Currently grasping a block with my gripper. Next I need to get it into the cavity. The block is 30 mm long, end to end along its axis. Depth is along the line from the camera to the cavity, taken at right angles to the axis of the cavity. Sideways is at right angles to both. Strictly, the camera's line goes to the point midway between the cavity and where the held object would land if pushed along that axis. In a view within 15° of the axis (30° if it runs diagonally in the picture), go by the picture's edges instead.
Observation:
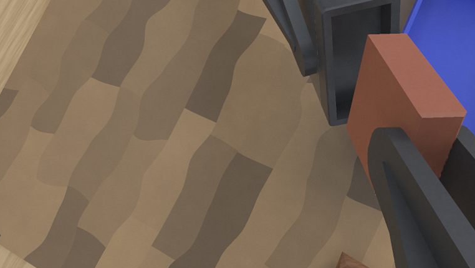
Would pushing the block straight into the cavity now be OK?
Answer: No. Roll the block 12° counterclockwise, as seen from its rear end. Then push it straight in.
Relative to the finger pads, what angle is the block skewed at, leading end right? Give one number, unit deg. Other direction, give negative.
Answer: 0
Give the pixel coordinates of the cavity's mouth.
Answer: [361, 66]
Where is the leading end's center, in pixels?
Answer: [373, 82]
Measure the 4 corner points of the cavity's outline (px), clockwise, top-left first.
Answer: [331, 17], [391, 3], [388, 109], [336, 120]
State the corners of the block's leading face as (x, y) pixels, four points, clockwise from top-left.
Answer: [369, 35], [402, 34], [377, 123], [348, 124]
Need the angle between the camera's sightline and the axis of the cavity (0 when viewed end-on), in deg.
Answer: 36
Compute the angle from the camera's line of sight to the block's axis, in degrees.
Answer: 38
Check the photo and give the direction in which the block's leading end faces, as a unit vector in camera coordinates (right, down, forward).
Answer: [-0.02, -0.65, 0.76]
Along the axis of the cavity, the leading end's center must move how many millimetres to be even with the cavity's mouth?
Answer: 9 mm
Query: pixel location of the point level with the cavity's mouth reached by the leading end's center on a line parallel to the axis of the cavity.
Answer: [361, 62]
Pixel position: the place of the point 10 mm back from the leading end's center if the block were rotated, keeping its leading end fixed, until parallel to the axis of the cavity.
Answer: [387, 107]
